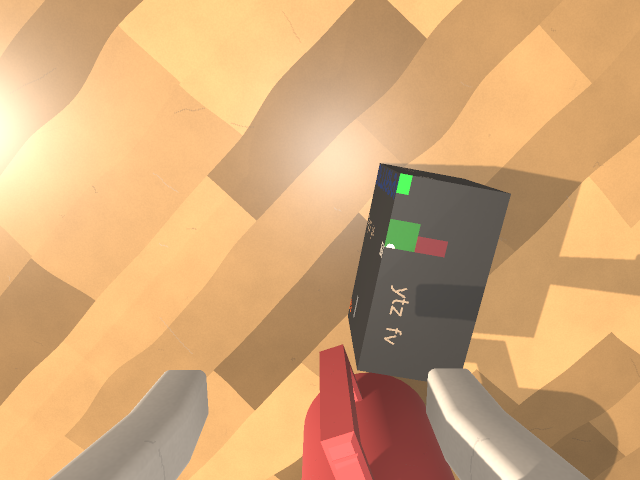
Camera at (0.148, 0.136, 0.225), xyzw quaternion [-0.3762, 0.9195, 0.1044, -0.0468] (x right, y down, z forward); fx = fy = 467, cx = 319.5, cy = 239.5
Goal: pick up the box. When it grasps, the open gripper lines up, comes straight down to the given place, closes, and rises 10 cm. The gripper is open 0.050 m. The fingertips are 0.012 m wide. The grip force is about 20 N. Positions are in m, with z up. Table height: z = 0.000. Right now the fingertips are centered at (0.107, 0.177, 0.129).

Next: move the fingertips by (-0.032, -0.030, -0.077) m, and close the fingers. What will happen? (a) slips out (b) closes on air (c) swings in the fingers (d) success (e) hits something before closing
d

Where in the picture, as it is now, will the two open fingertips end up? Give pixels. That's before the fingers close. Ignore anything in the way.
(364, 288) and (492, 287)

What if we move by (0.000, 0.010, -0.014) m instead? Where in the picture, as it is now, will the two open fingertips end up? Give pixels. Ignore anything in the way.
(194, 389) and (386, 388)

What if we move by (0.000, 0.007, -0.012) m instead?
(199, 387) and (395, 385)
